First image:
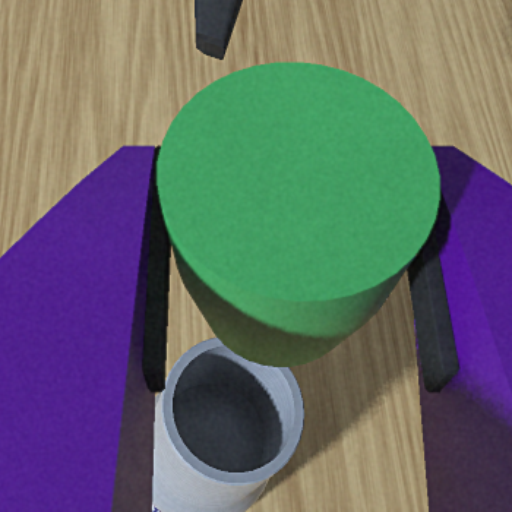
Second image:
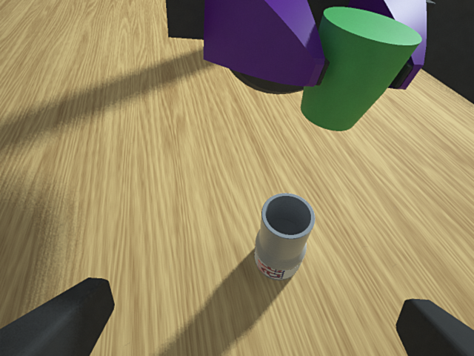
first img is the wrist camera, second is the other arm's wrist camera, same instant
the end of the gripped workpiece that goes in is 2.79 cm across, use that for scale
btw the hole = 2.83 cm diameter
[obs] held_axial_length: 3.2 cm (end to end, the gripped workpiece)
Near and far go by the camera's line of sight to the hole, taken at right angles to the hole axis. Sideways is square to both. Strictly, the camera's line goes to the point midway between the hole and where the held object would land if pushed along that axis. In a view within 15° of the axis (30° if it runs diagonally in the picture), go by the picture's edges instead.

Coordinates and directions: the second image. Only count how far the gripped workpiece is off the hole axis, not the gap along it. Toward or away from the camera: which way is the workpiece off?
Away from the camera
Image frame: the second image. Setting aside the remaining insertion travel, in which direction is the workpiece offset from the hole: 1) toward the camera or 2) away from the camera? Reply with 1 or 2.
2
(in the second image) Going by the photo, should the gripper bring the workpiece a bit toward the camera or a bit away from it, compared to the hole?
A bit toward the camera, 6.2 mm.
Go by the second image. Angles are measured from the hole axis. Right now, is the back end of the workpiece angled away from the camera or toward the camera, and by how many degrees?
Away from the camera, 5 degrees
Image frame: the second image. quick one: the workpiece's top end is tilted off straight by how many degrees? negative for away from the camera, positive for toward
-5°
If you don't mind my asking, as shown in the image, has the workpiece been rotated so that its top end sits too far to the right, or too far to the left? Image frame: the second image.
Its top end sits 9° too far to the right.
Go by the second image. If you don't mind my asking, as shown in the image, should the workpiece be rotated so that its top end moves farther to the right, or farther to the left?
Its top end should move 9° farther to the left.
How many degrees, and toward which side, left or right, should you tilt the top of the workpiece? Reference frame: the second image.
9 degrees, left
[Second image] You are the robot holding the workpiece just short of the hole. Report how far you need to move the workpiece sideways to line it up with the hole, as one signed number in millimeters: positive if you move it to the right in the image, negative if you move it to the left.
-5.0 mm
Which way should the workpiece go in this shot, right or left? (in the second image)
It should go left.
